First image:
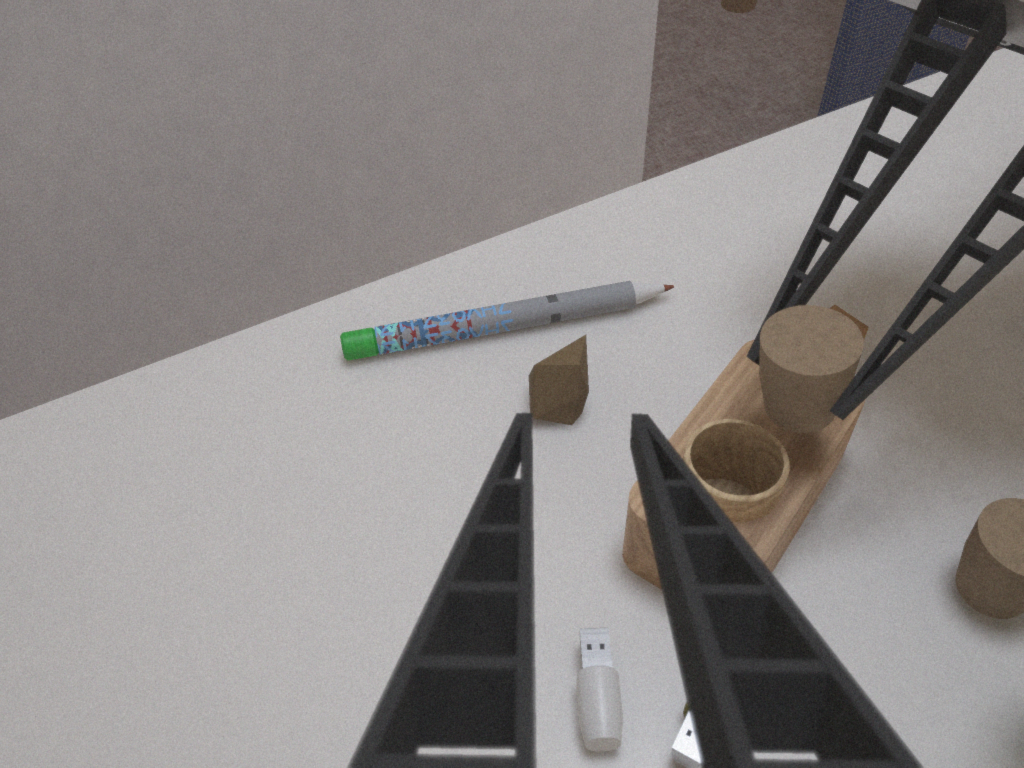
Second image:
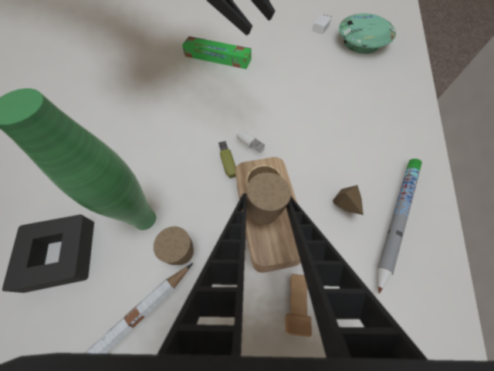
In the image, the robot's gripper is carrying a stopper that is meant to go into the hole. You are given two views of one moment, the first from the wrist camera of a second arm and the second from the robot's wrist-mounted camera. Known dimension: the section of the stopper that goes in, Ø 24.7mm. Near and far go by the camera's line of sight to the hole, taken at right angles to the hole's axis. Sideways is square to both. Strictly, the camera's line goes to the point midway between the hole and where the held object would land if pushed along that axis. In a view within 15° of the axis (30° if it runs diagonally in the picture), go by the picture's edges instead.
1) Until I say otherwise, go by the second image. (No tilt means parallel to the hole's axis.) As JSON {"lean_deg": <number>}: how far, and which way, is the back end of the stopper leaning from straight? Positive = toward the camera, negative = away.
{"lean_deg": -5}
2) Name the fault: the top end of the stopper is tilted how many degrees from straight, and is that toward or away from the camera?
5 degrees away from the camera
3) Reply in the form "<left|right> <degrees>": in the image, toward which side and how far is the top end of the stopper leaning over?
right 3
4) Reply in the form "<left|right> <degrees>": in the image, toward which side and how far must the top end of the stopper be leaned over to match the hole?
left 3
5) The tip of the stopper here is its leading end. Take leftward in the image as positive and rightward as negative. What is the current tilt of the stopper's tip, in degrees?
3°
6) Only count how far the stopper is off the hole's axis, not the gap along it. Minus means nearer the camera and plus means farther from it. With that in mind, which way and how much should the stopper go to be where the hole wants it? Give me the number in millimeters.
+26.0 mm
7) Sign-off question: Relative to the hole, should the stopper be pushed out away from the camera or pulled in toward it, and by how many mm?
Out away from the camera, 26.0 mm
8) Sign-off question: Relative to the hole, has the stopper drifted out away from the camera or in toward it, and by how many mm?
In toward the camera, 26.0 mm
